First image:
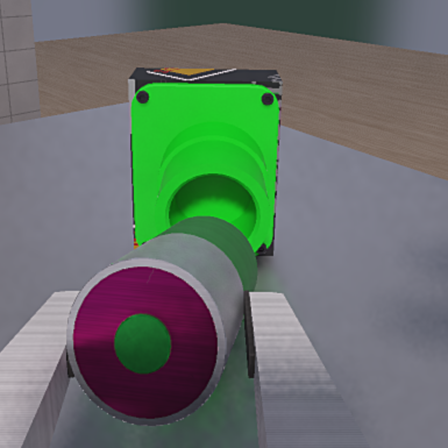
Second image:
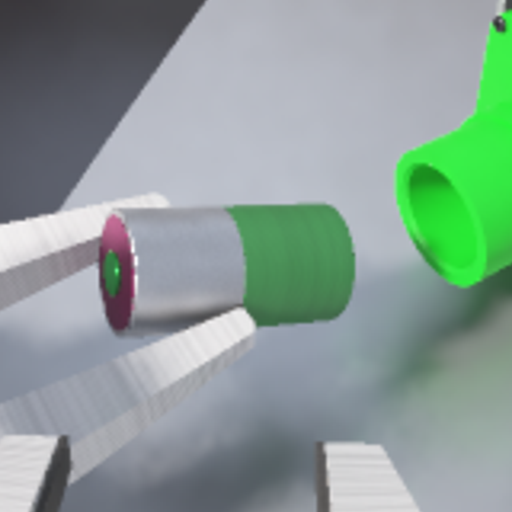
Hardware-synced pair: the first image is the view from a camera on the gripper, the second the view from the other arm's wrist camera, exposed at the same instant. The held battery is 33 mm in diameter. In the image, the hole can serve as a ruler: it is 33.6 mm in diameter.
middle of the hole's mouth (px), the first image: [212, 217]
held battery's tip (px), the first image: [204, 268]
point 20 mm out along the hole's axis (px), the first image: [212, 244]
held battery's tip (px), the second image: [325, 262]
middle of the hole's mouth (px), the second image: [438, 219]
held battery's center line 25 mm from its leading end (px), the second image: [244, 266]
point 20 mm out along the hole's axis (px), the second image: [383, 246]
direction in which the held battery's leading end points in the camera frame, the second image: [0.89, 0.00, 0.46]
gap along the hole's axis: 38.6 mm
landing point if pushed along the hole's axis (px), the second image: [434, 209]
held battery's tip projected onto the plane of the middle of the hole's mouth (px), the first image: [206, 212]
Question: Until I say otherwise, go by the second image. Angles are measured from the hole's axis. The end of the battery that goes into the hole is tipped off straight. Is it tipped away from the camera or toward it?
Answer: away
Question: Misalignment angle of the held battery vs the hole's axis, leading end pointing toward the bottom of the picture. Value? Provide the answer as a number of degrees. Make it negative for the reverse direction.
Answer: 19.1
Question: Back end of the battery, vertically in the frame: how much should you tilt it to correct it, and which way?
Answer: 19.1°, down
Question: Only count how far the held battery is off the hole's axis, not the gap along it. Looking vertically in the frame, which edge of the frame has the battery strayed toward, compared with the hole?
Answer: The top edge
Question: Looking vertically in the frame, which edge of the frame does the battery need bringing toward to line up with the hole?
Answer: The bottom edge
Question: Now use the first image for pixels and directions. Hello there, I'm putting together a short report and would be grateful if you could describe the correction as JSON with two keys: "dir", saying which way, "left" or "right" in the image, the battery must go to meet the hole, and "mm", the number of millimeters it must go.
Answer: {"dir": "right", "mm": 2.3}
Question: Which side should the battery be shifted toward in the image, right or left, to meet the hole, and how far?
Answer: Right, 2.3 mm
